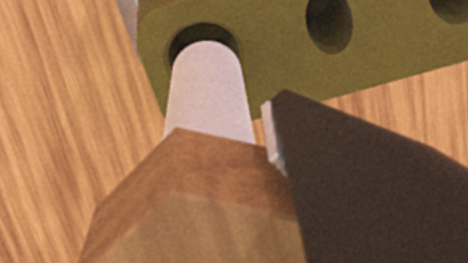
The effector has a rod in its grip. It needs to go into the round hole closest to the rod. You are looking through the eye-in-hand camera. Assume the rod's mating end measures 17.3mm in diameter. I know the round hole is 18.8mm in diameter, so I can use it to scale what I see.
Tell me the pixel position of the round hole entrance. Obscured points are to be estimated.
(204, 57)
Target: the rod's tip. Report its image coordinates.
(206, 73)
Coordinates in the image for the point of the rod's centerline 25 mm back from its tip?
(207, 108)
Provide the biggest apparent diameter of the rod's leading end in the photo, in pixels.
61
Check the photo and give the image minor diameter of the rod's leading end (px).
58
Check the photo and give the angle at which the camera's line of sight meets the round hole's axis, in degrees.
28
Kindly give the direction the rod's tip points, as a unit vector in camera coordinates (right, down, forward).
[-0.02, -0.27, 0.96]
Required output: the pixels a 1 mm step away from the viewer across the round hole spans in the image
3.4
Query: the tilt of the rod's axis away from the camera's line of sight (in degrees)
17
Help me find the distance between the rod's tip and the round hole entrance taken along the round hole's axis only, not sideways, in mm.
8.9
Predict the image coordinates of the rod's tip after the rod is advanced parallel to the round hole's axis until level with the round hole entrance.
(204, 56)
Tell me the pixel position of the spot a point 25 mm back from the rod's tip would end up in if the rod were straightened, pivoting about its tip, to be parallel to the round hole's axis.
(214, 129)
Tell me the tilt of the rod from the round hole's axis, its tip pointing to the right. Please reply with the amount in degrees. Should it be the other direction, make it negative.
2
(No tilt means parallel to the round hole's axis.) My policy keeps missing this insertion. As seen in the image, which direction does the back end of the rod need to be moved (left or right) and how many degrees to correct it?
Right, 2 degrees
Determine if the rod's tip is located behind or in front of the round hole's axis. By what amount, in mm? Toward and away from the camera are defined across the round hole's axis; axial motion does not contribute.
0.1 mm in front
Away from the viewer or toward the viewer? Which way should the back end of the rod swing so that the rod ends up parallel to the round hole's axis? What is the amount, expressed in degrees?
12° away
